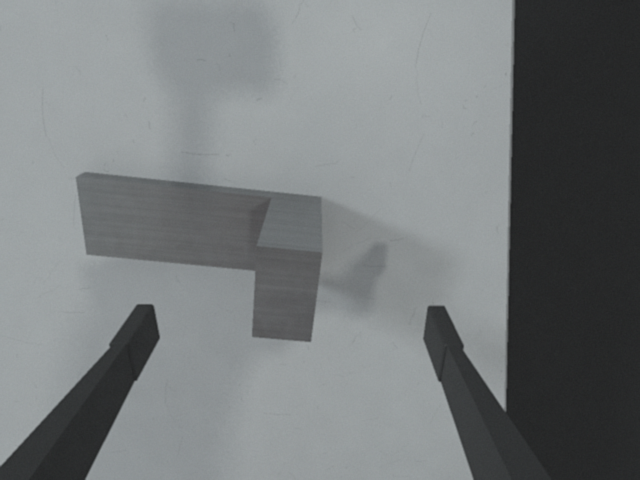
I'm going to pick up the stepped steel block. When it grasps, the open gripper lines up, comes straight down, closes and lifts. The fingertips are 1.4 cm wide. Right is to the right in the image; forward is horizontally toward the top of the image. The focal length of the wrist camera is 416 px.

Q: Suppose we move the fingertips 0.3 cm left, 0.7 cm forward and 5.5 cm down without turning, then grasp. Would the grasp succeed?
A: Yes.

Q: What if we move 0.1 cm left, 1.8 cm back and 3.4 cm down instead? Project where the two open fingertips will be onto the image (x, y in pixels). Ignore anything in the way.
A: (186, 310) and (403, 311)

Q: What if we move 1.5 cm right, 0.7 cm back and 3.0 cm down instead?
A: (214, 295) and (440, 296)

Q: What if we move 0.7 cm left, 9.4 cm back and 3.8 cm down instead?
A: (195, 415) and (380, 415)

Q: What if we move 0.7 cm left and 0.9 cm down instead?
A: (149, 308) and (403, 309)
